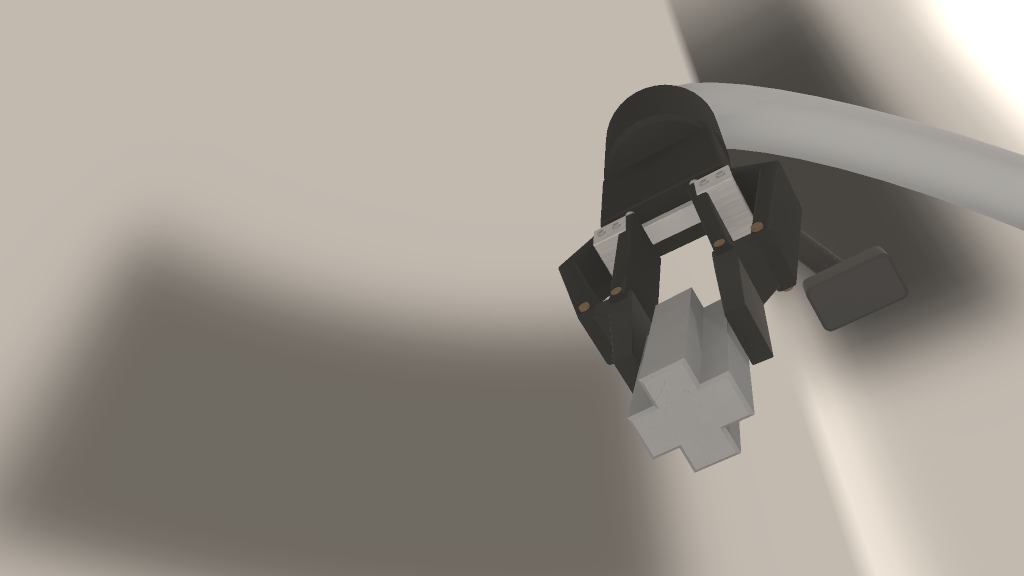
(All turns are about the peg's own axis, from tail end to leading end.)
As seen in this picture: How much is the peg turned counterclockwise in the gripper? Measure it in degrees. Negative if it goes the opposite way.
3
